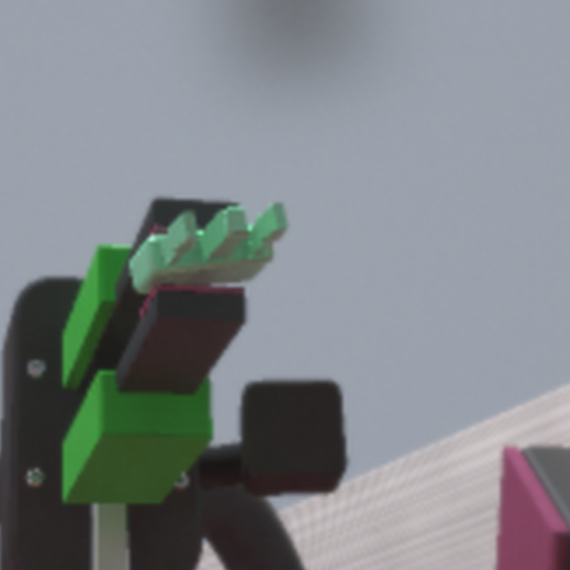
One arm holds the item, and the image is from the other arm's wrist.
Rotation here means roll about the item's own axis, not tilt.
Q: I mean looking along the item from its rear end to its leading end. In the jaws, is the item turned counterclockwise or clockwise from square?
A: Clockwise
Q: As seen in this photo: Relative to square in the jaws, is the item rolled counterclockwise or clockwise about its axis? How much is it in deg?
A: Counterclockwise, 11 degrees
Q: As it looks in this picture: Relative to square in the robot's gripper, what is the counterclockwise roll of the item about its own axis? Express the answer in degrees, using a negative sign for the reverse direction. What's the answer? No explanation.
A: 11
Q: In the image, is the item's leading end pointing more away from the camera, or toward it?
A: Toward
